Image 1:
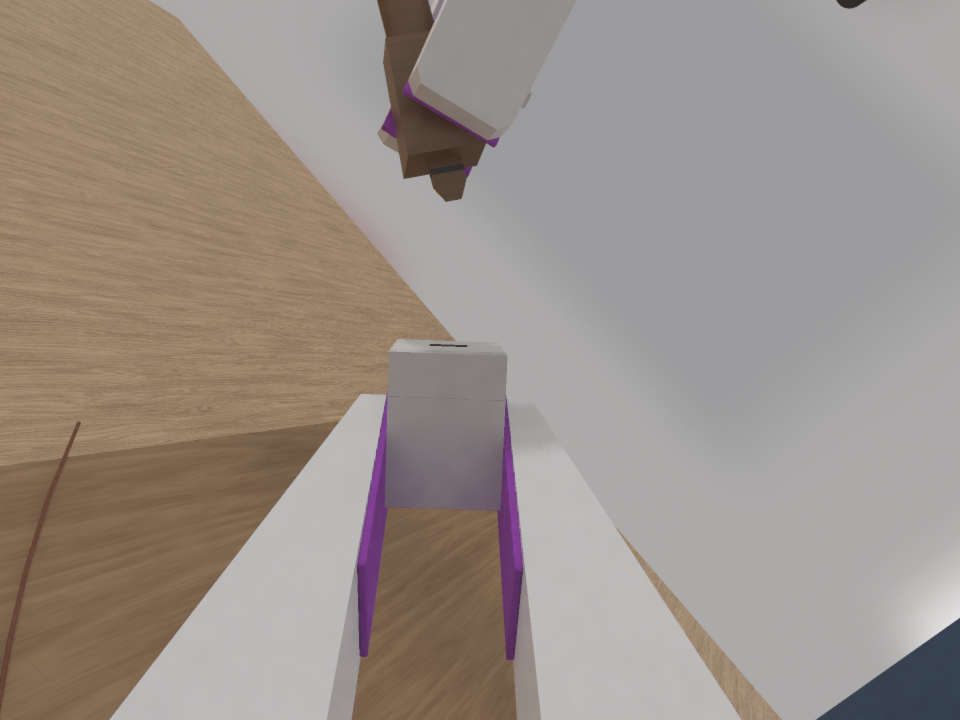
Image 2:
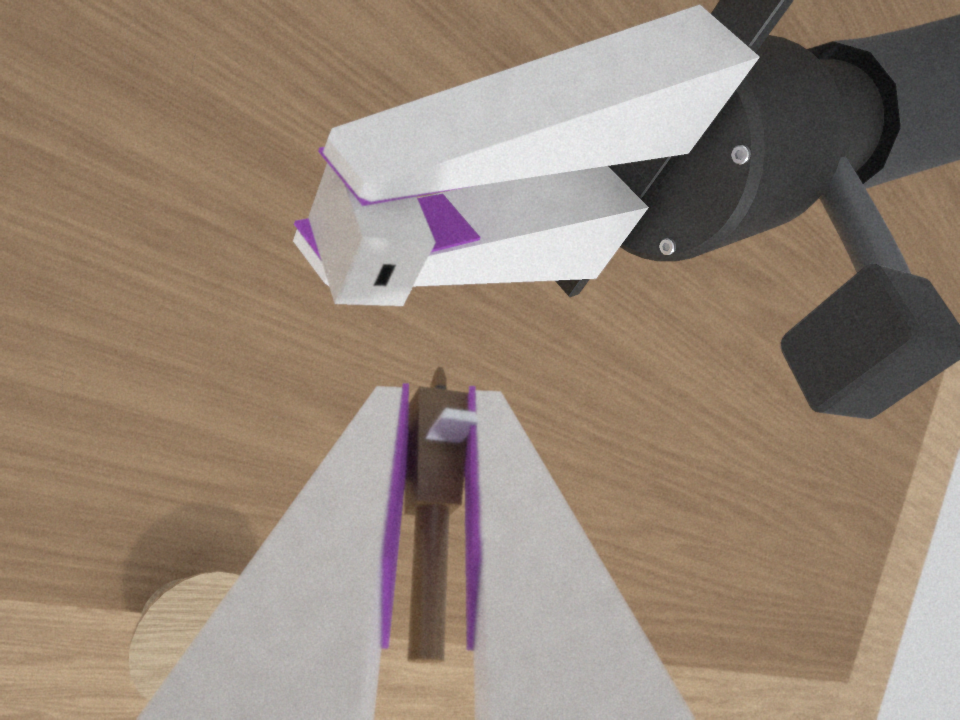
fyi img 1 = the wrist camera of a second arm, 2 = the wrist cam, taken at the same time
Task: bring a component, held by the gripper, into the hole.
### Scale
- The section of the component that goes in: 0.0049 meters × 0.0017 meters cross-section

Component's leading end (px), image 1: (454, 199)
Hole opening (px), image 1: (448, 345)
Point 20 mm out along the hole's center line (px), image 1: (453, 215)
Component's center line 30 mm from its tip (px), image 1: (405, 12)
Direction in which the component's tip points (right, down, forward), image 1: [0.25, 0.96, -0.11]
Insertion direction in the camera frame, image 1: [-0.04, 0.99, 0.13]
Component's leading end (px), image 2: (438, 369)
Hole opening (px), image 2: (384, 275)
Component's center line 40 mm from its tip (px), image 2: (427, 610)
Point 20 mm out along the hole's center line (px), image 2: (415, 360)
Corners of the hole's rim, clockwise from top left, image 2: (383, 264), (395, 265), (385, 285), (373, 285)
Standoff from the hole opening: 22.0 mm
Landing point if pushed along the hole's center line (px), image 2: (403, 276)
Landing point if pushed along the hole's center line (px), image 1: (448, 348)

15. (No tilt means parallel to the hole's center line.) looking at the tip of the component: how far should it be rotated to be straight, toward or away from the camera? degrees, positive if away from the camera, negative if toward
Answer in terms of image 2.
+6.2°

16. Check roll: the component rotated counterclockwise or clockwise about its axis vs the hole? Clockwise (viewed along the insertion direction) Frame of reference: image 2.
Counterclockwise

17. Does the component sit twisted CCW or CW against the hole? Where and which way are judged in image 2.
It sits twisted 9.5° CCW.

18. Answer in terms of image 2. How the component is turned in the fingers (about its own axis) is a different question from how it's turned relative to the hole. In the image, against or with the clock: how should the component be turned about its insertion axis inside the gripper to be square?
against the clock

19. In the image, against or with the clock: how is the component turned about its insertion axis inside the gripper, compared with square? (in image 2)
with the clock

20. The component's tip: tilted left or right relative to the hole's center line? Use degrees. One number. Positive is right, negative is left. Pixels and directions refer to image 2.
20.7

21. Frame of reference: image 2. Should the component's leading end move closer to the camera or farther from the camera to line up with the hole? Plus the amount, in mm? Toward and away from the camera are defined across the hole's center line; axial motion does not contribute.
Closer, 2.1 mm

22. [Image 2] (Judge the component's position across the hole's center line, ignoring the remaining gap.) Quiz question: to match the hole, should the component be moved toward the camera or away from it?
Toward it

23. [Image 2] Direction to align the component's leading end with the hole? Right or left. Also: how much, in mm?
Left, 3.3 mm

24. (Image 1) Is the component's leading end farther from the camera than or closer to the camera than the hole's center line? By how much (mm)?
Closer, 3.9 mm
